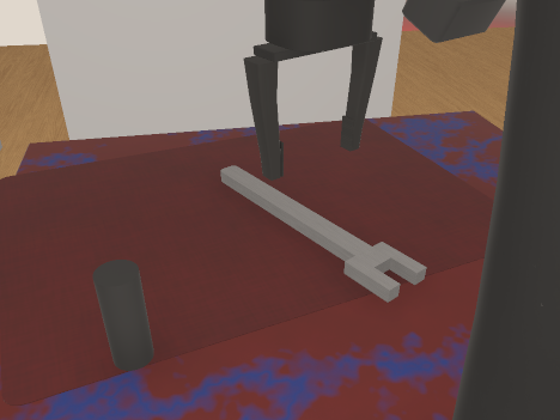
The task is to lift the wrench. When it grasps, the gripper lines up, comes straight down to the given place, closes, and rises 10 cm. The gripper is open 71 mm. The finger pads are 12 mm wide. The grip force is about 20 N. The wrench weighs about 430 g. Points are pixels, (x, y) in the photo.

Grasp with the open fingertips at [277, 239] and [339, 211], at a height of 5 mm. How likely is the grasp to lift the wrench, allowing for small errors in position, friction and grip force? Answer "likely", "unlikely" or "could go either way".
likely
